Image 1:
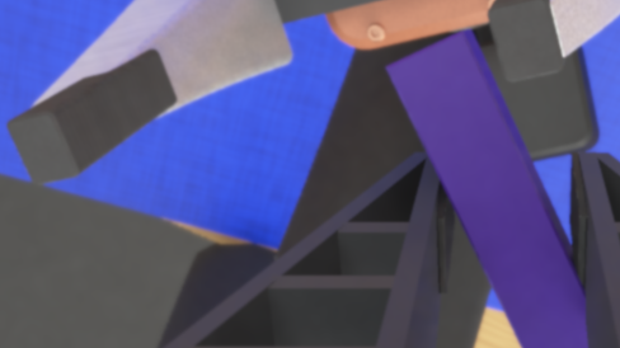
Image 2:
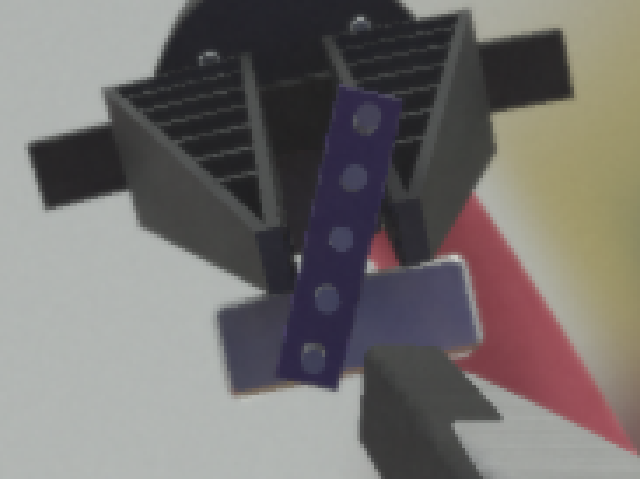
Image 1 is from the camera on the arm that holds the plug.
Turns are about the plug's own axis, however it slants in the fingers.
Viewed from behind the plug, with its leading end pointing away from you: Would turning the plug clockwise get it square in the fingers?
Yes
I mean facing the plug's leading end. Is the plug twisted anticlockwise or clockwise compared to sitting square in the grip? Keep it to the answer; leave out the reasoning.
Clockwise
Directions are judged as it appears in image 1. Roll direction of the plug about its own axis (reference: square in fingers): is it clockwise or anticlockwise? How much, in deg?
Anticlockwise, 25 degrees
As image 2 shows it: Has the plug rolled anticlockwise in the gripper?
No
